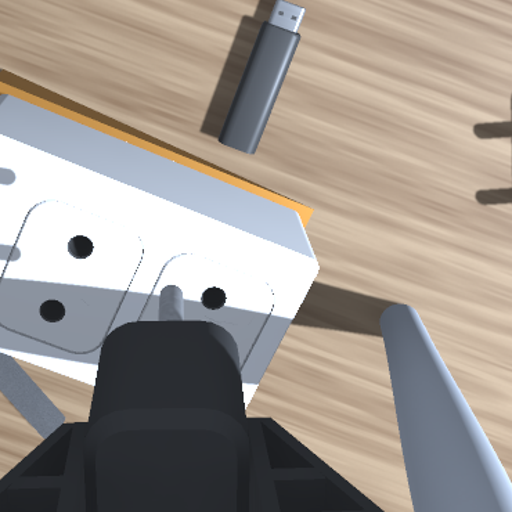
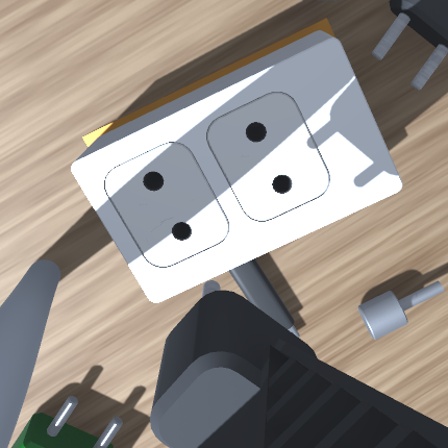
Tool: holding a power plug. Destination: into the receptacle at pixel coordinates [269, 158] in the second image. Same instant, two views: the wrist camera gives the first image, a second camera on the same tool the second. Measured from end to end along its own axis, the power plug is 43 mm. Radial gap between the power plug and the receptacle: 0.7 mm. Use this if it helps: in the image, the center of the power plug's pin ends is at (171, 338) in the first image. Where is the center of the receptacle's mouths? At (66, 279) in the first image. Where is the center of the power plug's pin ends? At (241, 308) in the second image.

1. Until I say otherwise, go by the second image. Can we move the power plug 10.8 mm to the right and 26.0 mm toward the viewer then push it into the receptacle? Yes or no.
No. Roll the power plug 24 deg clockwise, as seen from its back end. Then make that move, and push it straight in.
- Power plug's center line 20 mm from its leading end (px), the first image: (170, 406)
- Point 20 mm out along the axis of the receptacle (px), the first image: (54, 323)
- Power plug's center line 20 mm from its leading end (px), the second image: (241, 356)
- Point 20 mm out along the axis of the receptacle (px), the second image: (272, 179)
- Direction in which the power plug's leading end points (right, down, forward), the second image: [-0.06, -0.24, 0.97]
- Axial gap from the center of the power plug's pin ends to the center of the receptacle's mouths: 42.8 mm
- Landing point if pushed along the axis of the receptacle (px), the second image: (240, 237)
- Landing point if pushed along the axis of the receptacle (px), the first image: (171, 240)
